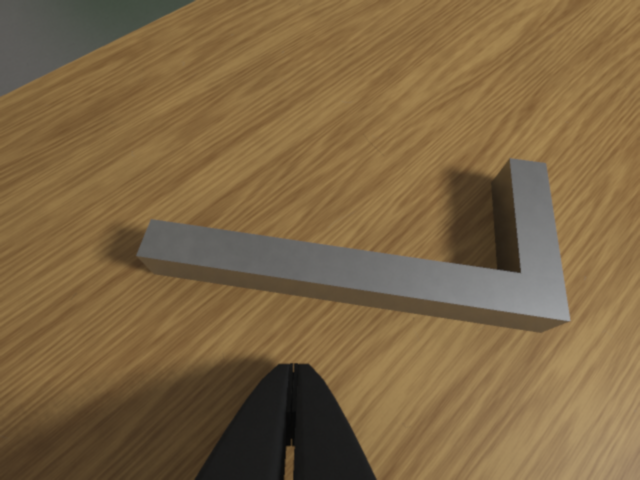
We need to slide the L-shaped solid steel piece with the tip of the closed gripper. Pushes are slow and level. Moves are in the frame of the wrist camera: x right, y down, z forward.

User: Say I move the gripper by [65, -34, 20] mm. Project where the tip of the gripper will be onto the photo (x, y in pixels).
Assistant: [450, 280]

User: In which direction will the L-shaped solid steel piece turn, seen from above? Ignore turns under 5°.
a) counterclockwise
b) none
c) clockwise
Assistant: a

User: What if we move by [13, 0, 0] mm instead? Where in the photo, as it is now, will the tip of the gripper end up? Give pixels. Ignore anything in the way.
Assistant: [327, 378]
